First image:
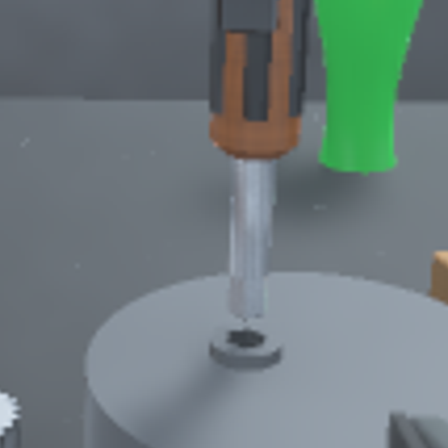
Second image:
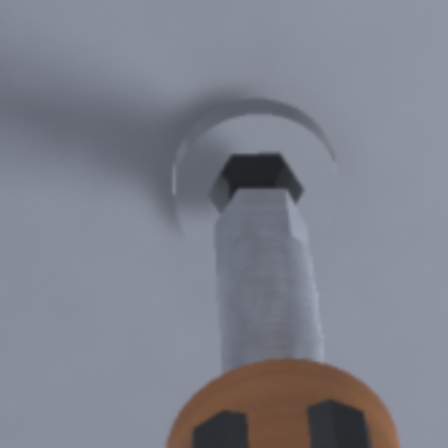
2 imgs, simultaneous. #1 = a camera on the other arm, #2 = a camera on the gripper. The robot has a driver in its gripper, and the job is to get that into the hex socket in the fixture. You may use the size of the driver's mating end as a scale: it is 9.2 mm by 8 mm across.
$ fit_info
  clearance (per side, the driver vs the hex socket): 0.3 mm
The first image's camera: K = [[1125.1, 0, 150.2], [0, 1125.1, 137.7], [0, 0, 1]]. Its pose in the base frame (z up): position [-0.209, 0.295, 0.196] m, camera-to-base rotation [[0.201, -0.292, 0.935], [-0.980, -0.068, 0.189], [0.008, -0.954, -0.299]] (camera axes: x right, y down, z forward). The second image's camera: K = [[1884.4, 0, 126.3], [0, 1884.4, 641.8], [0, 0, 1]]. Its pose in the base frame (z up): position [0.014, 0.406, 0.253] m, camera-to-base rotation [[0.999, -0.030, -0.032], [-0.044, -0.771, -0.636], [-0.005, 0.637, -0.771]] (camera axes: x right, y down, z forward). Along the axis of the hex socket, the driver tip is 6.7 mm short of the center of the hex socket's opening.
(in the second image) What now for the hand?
Turn the driver 3.4 degrees counterclockwise, as seen from its back end. Then guide it straight in.
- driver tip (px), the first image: [247, 311]
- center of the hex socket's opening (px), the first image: [246, 338]
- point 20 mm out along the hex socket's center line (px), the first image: [249, 257]
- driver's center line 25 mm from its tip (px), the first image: [251, 208]
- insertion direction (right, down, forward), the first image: [-0.01, 0.95, 0.30]
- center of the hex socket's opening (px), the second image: [255, 192]
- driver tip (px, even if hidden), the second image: [260, 223]
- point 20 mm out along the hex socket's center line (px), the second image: [266, 289]
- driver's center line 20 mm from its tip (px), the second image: [269, 326]
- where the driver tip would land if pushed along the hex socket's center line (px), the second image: [256, 192]
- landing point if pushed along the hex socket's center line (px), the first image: [246, 338]
